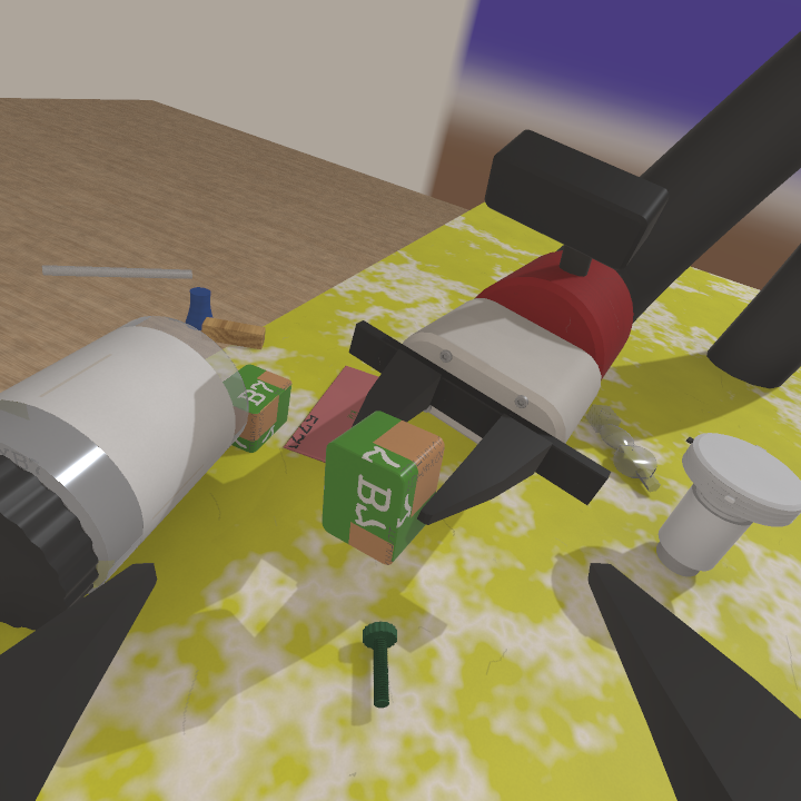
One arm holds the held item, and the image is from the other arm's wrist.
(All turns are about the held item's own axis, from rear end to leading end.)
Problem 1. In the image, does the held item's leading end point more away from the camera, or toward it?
toward
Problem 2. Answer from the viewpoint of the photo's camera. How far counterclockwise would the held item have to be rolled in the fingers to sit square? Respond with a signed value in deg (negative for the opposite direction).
-12
